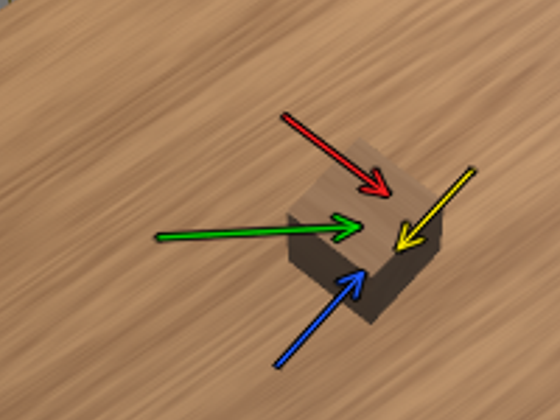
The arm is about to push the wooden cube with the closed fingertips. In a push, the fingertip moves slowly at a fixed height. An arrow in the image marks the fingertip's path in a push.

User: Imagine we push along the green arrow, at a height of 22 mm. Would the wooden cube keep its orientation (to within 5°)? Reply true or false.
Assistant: true
